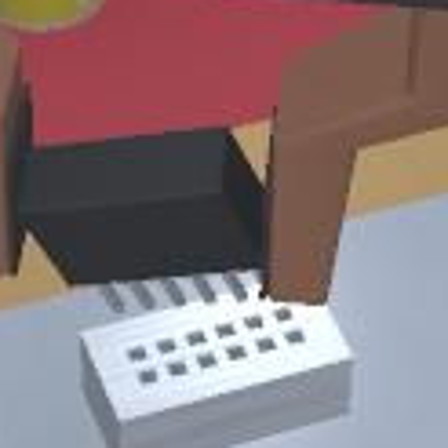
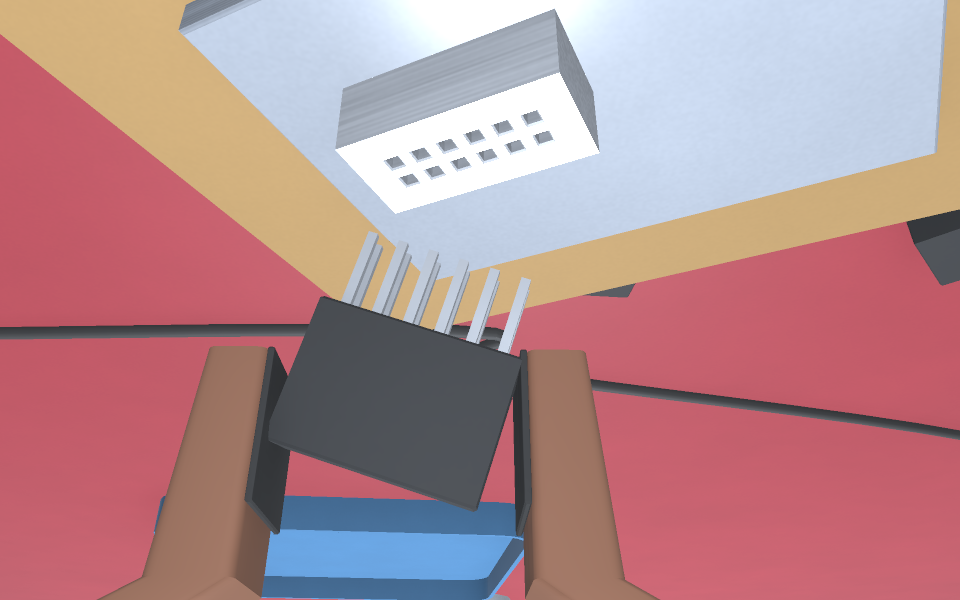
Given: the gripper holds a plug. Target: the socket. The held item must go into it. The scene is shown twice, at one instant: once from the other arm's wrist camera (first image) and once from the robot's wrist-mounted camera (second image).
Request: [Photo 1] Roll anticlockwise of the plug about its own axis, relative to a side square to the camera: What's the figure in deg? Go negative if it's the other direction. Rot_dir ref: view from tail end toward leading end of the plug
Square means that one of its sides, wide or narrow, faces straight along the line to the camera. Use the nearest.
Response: -33
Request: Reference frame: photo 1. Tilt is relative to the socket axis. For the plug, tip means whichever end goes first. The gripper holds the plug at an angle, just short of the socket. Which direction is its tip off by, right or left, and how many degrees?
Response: Right, 19 degrees
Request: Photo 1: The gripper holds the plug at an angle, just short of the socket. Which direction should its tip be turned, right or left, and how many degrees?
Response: Left, 19 degrees
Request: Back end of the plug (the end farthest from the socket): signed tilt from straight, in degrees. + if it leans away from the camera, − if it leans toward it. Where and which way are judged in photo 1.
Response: -11°
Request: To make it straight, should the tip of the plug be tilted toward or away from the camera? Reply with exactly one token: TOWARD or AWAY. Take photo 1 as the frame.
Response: TOWARD
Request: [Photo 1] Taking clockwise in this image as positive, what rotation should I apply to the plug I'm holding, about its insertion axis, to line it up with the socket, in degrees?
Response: -27°
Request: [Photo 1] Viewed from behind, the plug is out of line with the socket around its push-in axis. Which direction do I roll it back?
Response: Counterclockwise
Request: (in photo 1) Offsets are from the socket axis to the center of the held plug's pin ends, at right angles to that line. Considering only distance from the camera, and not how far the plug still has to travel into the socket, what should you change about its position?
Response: Move it farther from the camera
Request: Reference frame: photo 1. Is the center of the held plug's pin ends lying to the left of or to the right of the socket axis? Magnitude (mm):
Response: 2.1 mm left
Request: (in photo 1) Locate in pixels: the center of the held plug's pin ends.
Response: (197, 287)
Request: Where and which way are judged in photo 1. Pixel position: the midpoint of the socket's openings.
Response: (215, 344)
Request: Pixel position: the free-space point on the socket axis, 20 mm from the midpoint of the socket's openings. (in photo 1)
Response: (218, 221)
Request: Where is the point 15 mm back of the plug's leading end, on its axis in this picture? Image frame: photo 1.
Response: (151, 216)
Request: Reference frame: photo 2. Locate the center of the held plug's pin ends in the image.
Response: (450, 262)
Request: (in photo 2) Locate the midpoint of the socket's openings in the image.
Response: (467, 151)
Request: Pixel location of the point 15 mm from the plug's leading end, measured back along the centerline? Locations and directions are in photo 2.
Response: (404, 389)
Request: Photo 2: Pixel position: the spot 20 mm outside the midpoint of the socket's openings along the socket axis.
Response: (466, 300)
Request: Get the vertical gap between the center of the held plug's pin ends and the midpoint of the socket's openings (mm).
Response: 13.2
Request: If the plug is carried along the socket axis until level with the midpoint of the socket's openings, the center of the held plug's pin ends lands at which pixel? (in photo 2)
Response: (452, 170)
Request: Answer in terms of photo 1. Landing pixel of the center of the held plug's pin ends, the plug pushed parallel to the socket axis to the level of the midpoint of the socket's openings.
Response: (196, 366)
